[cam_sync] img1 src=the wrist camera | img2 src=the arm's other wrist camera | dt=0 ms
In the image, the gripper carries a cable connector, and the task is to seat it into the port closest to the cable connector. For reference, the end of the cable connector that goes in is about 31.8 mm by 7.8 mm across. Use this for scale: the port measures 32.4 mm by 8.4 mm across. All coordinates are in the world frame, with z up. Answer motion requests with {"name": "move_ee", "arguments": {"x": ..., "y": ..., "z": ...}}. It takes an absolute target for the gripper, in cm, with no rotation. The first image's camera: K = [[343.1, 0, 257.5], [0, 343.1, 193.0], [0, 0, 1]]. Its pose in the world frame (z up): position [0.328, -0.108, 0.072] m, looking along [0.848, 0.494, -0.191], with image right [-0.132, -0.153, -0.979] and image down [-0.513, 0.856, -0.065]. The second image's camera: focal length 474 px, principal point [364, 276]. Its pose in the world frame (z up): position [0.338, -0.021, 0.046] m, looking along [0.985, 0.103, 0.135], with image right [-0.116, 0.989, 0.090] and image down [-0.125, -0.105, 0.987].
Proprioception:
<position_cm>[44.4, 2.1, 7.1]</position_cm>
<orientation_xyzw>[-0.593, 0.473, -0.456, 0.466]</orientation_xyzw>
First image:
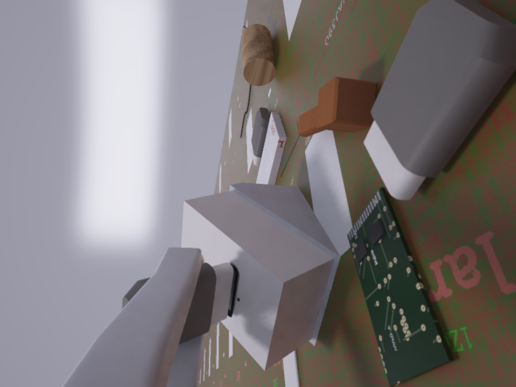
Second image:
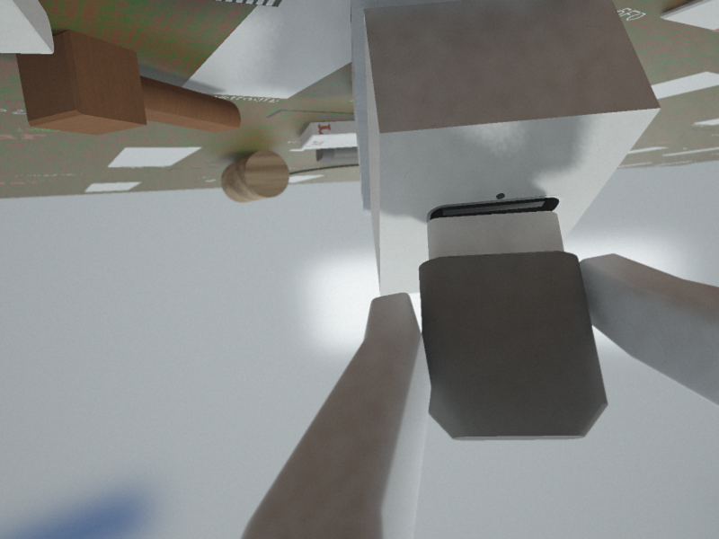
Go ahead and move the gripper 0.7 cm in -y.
{"name": "move_ee", "arguments": {"x": 44.4, "y": 1.4, "z": 7.1}}
